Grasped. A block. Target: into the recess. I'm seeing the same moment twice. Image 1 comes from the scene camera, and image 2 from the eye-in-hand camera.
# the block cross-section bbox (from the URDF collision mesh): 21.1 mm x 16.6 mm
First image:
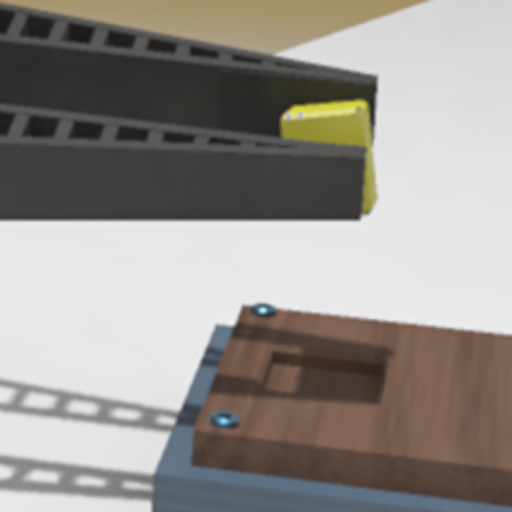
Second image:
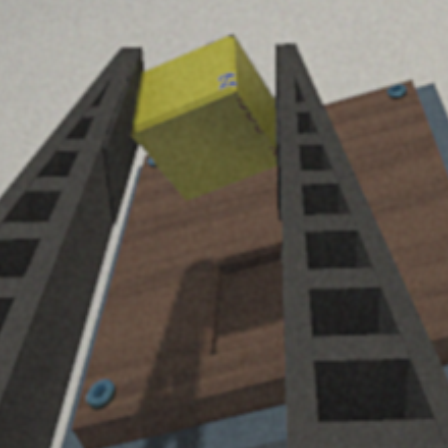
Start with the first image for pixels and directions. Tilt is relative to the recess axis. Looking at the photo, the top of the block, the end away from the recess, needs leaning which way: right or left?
right
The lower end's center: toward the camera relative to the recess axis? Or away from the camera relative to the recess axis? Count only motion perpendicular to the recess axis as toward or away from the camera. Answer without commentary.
Toward
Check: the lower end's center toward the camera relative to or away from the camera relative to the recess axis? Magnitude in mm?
Toward, 4 mm
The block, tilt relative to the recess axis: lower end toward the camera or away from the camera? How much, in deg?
Toward, 8°
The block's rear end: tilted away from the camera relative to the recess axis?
Yes
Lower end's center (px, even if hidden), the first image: (335, 212)
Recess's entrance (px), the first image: (322, 372)
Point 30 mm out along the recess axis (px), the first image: (332, 237)
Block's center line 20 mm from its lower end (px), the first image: (325, 118)
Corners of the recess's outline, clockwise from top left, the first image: (273, 345), (383, 358), (375, 400), (259, 386)
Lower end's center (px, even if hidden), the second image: (236, 152)
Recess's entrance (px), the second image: (273, 288)
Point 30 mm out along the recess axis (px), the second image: (227, 184)
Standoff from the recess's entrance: 37 mm
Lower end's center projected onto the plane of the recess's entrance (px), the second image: (290, 282)
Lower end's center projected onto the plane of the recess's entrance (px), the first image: (323, 378)
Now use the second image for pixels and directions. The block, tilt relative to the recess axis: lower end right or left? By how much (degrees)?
Right, 10°
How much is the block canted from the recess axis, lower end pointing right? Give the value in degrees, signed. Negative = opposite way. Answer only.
10
